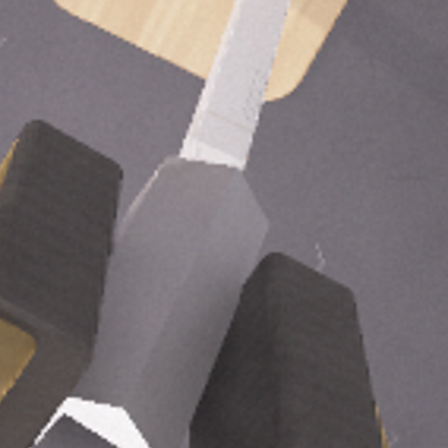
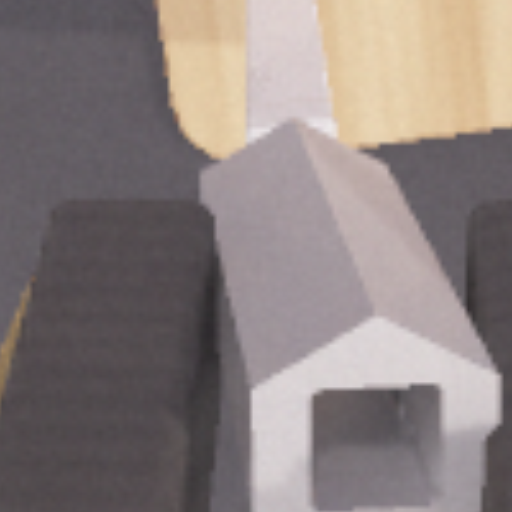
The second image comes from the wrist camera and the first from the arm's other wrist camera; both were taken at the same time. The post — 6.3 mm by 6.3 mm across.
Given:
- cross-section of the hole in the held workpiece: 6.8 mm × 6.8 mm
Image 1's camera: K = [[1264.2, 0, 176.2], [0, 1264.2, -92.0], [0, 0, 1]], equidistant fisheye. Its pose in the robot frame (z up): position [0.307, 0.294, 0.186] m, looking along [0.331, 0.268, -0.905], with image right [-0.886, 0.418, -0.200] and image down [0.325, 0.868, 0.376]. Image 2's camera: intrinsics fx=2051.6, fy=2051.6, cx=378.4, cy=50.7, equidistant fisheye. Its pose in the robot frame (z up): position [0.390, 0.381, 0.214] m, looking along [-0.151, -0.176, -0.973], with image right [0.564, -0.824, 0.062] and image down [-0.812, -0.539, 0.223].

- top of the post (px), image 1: (206, 177)
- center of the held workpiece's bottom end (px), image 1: (201, 211)
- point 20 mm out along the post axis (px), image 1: (167, 293)
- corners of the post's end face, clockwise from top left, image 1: (193, 149), (238, 170), (217, 204), (174, 183)
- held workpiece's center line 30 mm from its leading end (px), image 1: (109, 397)
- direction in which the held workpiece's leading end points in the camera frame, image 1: [0.27, -0.32, 0.91]
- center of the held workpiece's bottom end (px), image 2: (293, 218)
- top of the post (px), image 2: (295, 170)
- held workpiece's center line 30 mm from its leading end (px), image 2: (355, 391)
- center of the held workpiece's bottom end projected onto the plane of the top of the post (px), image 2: (291, 187)
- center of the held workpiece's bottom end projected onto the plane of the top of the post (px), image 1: (214, 171)
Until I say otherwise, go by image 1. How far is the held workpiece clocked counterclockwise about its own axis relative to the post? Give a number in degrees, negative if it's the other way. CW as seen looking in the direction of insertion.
-7
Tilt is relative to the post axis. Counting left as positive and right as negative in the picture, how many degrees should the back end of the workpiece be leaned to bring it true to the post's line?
-5°
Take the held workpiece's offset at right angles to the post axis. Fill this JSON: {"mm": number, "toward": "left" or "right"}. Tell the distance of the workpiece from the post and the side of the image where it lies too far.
{"mm": 0.7, "toward": "right"}
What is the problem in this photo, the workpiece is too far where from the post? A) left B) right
B
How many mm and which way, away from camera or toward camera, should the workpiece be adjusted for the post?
1.1 mm away from the camera.
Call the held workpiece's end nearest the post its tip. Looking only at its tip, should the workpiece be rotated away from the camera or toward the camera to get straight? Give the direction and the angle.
Toward the camera, 2°
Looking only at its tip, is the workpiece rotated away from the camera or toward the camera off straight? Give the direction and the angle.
Away from the camera, 2°
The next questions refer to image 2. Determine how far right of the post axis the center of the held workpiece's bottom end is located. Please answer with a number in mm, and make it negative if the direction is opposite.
-0.4
